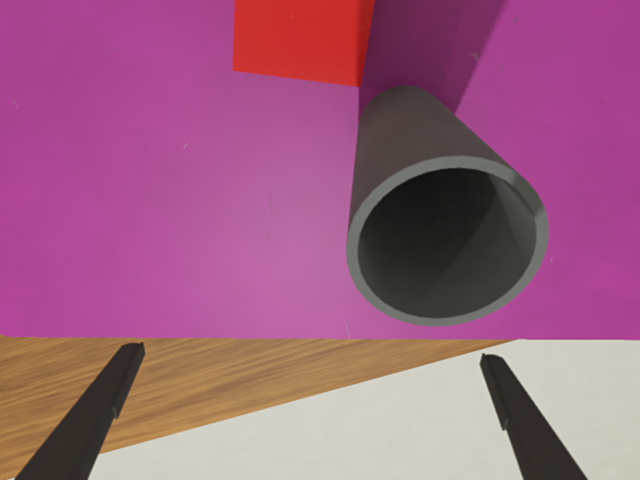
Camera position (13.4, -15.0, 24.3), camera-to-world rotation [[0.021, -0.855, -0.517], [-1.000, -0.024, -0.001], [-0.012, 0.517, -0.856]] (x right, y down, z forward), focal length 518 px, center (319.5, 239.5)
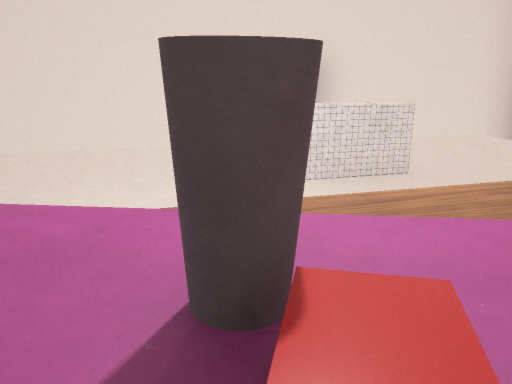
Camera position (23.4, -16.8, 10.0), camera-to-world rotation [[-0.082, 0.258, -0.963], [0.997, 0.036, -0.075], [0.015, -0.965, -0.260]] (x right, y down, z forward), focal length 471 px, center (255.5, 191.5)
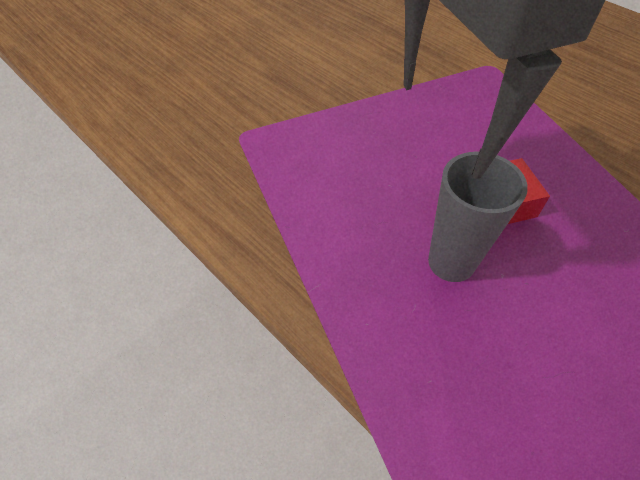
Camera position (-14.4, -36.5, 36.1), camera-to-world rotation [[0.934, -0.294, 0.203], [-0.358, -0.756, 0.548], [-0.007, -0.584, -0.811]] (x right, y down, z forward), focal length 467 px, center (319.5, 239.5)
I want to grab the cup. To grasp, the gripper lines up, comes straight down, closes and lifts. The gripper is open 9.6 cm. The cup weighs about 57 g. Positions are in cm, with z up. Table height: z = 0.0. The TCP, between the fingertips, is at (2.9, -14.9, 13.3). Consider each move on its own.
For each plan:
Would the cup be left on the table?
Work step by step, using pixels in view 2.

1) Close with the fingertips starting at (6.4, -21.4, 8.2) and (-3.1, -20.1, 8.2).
Open fingertips: (166, 115) and (235, 98)
Their height above the table: 8.2 cm
Way in: a finger hits the cup at (168, 38).
Answer: Yes.

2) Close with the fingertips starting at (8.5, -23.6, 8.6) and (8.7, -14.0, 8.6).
Open fingertips: (83, 107) and (387, 115)
Their height above the table: 8.6 cm
Way in: clear.
Between the pads: nothing. They close 0.3 cm to the side of it.
Answer: Yes.

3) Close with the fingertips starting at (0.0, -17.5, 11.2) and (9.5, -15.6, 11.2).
Open fingertips: (281, 40) and (339, 24)
Their height above the table: 11.2 cm
Way in: clear.
Between the pads: nothing. They close 0.3 cm short of it.
Answer: Yes.

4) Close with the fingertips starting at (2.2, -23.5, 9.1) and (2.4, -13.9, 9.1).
Open fingertips: (145, 83) and (363, 87)
Their height above the table: 9.1 cm
Way in: clear.
The fingers overlap it by 1.8 cm from their tips.
They only catch its edge, so the first finger pushes it aside.
Answer: Yes.

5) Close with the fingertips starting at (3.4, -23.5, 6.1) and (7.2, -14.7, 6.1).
Open fingertips: (140, 154) and (352, 182)
Their height above the table: 6.1 cm
Way in: clear.
The fingers overlap it by 4.8 cm from their tips.
Width at the pads: 5.5 cm
Once gripped, the pads press on it head-on.
Weight: about 57 g
Center of mass: (240, 184), 0.4 cm horizontally from the middle of where it's gripped
The pads can hold that.
Answer: No.

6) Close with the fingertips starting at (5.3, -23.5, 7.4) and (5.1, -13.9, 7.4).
Open fingertips: (123, 132) and (369, 138)
Their height above the table: 7.4 cm
Way in: clear.
The fingers overlap it by 3.5 cm from their tips.
Width at the pads: 5.8 cm
Once gripped, the pads press on it about 5° from head-on.
Weight: about 57 g
Center of mass: (240, 184), 0.2 cm horizontally from the middle of where it's gripped
The pads can hold that.
Answer: No.

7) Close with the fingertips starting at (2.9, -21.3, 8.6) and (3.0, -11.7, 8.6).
Open fingertips: (189, 98) and (416, 103)
Their height above the table: 8.6 cm
Way in: clear.
The fingers overlap it by 2.3 cm from their tips.
They only catch its edge, so the first finger pushes it aside.
Answer: Yes.

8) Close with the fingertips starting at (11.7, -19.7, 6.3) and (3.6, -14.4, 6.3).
Open fingertips: (180, 208) and (349, 157)
Their height above the table: 6.3 cm
Way in: clear.
The fingers overlap it by 4.6 cm from their tips.
They meet a corner or a slope.
That's too steep for friction to hold.
Answer: Yes.
